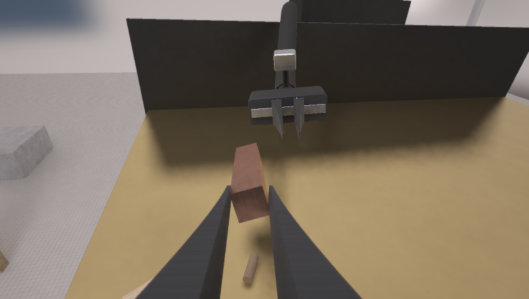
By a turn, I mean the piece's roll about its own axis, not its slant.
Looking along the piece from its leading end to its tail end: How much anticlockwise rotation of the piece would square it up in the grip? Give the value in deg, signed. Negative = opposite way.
16
